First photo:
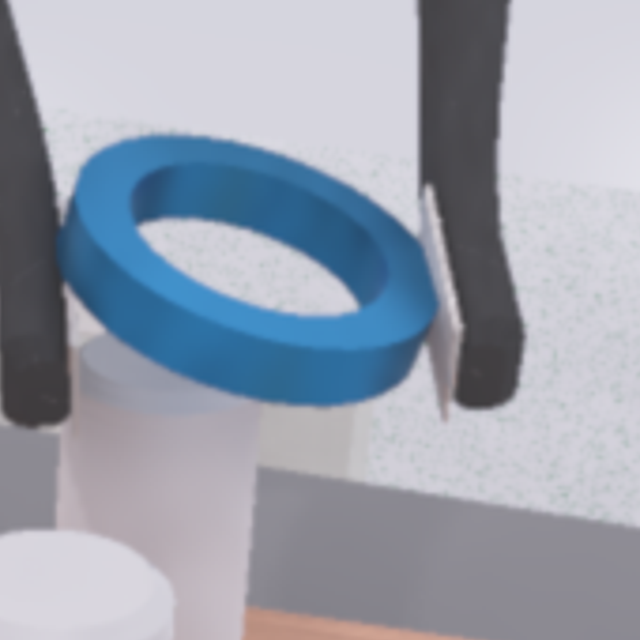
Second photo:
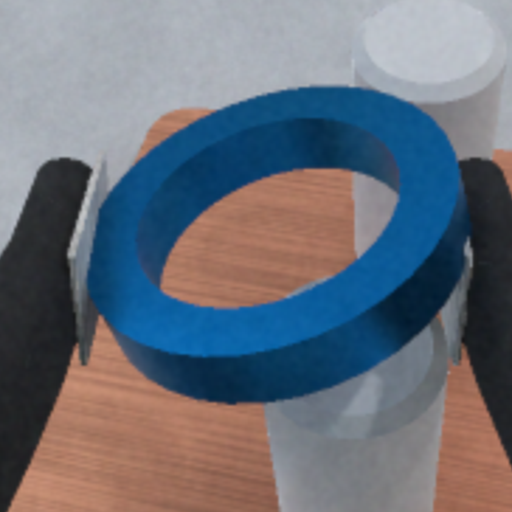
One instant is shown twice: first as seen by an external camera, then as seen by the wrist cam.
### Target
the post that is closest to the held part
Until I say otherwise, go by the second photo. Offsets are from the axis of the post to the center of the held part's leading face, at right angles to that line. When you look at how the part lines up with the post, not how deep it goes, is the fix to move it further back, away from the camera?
No

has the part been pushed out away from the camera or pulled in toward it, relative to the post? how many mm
pushed out away from the camera, 5.8 mm

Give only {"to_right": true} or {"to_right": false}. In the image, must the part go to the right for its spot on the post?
{"to_right": true}

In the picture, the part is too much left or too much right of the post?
Too much left

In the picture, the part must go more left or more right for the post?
More right

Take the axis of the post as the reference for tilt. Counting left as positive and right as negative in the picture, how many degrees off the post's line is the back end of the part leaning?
12°

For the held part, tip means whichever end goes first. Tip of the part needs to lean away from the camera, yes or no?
Yes

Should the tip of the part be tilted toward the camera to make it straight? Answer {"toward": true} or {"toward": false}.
{"toward": false}

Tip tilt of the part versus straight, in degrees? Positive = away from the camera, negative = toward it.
-10°
